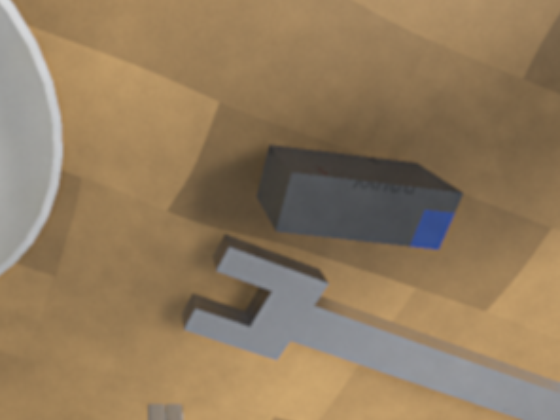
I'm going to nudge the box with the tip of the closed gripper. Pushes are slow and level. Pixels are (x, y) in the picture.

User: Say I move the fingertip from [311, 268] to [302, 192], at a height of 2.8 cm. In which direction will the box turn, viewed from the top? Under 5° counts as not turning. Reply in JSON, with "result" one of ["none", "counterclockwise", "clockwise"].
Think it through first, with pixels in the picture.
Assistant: In the picture, it goes mostly up.
The center of mass is at [350, 195]. Projected to the push's height, it's at [360, 205].
The push's line passes left of the center of mass.
Pushing up, left of the center of mass, turns it clockwise.
Answer: {"result": "clockwise"}
